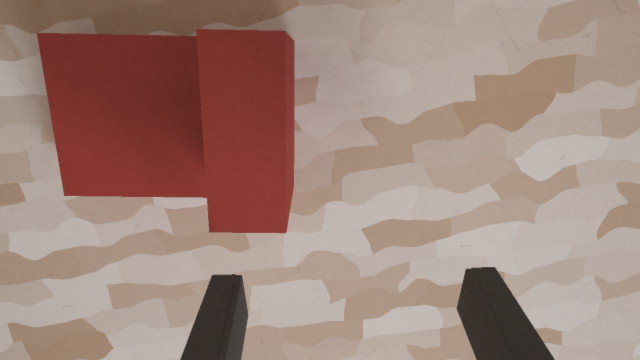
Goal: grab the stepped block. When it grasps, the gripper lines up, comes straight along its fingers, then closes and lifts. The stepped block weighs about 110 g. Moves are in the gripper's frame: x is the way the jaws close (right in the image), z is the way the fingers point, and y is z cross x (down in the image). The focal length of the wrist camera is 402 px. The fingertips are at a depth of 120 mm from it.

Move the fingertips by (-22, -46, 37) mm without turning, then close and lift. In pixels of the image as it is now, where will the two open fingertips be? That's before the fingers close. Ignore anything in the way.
(174, 103) and (377, 98)

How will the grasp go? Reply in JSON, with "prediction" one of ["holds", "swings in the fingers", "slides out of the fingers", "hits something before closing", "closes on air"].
{"prediction": "holds"}

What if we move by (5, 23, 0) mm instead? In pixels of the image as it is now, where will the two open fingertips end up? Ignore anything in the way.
(270, 344) and (465, 339)

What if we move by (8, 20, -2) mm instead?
(276, 343) and (476, 337)

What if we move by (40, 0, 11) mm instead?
(373, 264) and (571, 258)

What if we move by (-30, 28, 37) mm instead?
(192, 275) and (348, 271)

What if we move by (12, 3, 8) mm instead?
(286, 283) and (487, 277)
